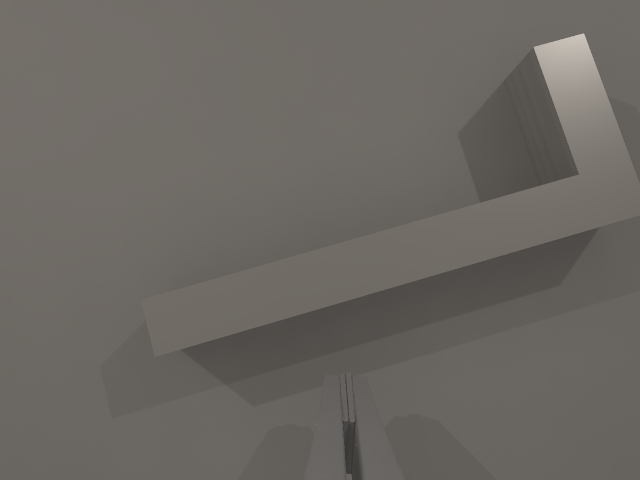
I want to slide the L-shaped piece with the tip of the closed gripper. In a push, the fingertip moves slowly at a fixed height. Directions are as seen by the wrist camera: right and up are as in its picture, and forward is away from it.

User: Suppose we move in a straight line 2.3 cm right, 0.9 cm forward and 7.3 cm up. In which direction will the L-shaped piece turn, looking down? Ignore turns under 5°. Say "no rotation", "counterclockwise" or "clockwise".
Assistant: clockwise

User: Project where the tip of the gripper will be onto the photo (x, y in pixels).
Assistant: [418, 146]

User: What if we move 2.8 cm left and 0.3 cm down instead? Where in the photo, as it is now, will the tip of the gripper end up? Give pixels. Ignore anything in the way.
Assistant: [244, 409]
